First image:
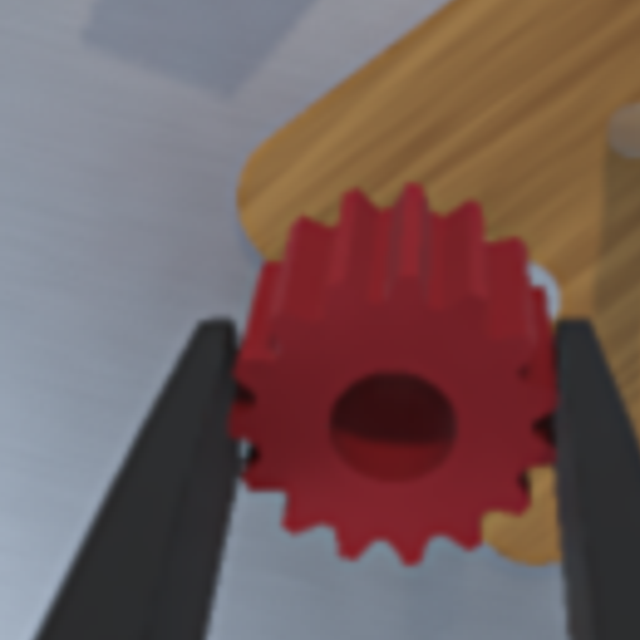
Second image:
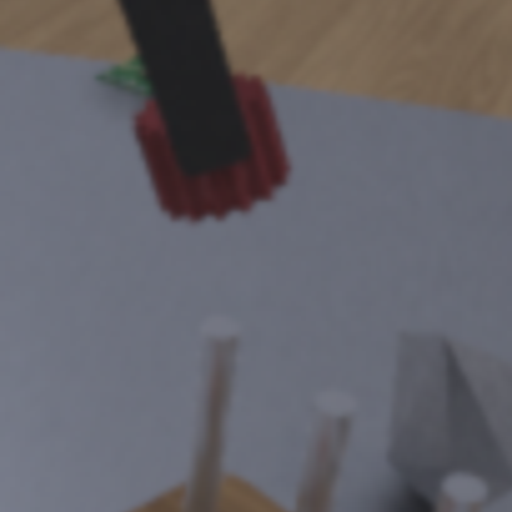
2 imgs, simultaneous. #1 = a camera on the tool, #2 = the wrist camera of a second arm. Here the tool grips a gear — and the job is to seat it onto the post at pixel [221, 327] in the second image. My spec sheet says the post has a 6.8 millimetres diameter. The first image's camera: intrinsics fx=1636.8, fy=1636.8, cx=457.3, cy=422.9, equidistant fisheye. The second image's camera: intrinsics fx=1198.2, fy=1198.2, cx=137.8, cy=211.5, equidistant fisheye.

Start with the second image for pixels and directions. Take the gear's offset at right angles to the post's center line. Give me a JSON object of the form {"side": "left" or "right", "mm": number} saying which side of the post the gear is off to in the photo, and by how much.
{"side": "left", "mm": 1.8}

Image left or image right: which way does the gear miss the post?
Image left

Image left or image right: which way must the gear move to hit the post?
Image right

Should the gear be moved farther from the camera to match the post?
No

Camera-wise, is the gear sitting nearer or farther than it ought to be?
farther

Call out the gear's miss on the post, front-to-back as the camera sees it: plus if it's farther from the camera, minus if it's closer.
+12.1 mm

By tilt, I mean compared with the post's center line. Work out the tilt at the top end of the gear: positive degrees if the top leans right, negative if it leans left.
-20.9°

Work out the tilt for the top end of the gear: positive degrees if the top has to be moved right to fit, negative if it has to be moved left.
+20.9°

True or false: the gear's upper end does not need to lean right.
false
